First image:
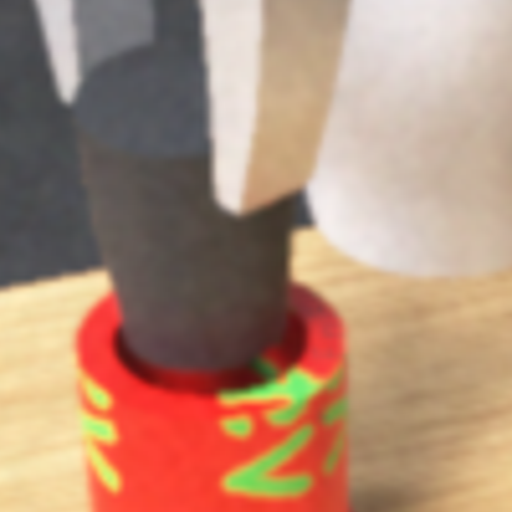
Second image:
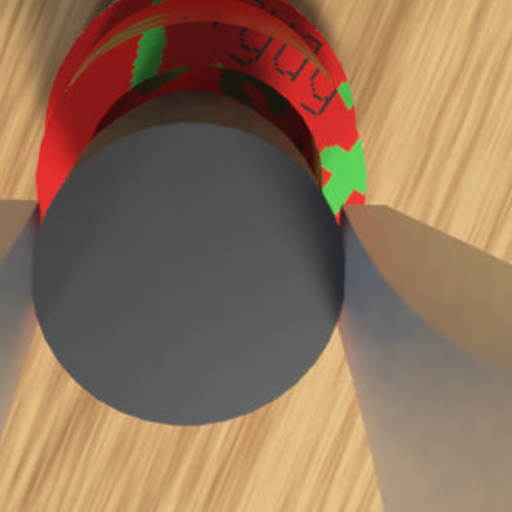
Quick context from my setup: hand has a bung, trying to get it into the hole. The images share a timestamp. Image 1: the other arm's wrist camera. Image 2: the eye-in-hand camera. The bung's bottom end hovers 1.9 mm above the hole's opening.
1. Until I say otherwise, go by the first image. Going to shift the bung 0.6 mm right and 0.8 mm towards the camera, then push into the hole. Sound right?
Yes. It's already straight, so go ahead.
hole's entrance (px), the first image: (210, 339)
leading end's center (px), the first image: (204, 322)
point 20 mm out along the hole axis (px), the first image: (203, 189)
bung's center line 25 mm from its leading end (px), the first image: (188, 133)
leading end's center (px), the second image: (192, 188)
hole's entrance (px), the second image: (202, 185)
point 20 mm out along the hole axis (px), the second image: (203, 230)
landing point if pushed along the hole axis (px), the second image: (192, 184)
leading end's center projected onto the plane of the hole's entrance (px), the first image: (205, 335)
